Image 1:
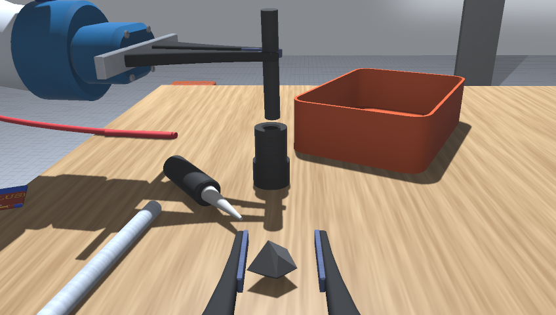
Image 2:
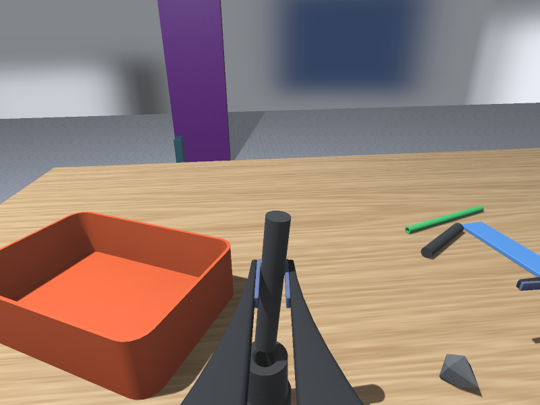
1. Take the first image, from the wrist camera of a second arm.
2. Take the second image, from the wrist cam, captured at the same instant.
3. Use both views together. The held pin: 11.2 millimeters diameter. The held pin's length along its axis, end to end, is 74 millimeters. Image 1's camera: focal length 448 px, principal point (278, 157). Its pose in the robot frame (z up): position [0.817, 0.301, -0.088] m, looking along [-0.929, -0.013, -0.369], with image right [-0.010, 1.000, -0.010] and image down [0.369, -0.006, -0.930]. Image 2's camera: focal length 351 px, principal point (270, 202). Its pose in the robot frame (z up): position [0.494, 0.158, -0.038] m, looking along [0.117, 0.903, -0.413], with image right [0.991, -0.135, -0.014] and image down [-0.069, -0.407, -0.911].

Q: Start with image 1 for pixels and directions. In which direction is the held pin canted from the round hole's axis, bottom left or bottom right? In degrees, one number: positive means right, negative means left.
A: 0.8
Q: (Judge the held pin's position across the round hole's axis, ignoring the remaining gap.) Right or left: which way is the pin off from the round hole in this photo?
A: It's off to the right.
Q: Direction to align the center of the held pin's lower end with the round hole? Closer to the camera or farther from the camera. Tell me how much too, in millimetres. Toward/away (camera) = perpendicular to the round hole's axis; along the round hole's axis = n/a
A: 0 mm
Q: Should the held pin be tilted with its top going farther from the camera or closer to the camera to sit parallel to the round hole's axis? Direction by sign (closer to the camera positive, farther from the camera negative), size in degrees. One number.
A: -5.4
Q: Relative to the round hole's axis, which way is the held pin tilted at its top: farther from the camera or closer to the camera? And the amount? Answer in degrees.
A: closer, 5.4°
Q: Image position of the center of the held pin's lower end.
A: (272, 117)
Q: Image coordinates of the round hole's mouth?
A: (270, 126)
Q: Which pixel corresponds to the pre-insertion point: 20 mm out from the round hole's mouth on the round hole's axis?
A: (270, 99)
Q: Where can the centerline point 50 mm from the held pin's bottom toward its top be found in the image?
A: (270, 47)
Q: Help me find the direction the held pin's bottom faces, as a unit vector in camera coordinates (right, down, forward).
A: [0.02, 0.89, 0.45]
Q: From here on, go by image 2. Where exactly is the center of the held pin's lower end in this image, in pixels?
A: (265, 343)
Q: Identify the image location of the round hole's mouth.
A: (265, 356)
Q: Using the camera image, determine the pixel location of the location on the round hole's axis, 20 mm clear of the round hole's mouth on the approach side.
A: (264, 326)
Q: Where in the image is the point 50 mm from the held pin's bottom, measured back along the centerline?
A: (273, 263)
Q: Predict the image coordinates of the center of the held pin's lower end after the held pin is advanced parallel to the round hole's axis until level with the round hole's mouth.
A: (265, 354)
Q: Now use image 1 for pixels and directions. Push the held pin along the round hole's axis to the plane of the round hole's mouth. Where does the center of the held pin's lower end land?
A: (272, 126)
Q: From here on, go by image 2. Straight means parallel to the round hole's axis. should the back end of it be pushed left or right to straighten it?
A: left
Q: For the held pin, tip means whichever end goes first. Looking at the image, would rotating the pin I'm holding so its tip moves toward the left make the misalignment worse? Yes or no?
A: Yes
